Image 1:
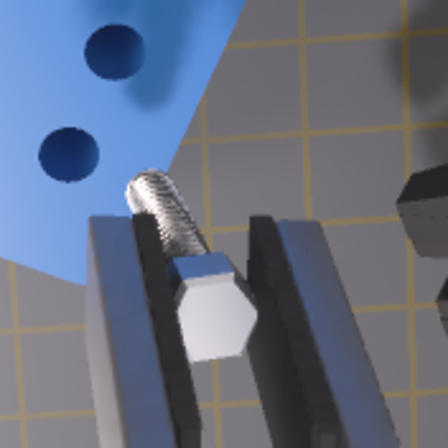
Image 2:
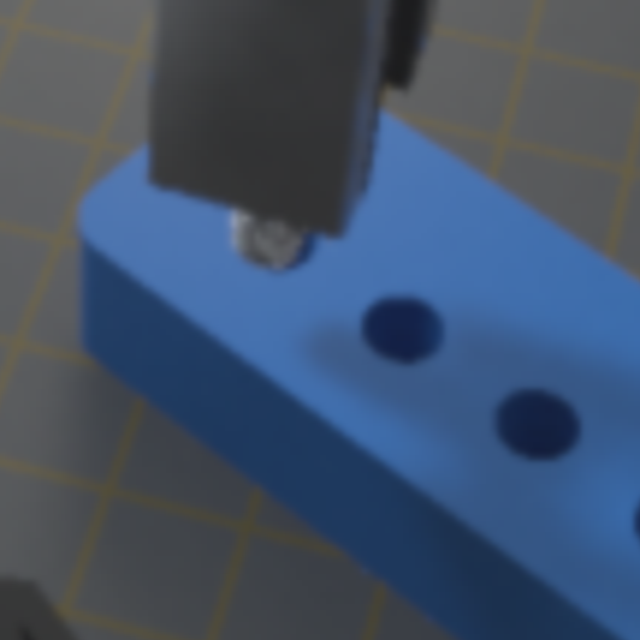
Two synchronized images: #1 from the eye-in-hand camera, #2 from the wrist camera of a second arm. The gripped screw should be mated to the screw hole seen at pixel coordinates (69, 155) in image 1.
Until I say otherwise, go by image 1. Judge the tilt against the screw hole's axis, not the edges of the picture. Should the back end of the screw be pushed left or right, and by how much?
Left, 5°
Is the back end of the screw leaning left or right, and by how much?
Right, 5°
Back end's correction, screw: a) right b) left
b
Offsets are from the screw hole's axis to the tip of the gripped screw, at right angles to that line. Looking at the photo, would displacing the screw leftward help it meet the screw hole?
Yes
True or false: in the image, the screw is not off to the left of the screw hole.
True
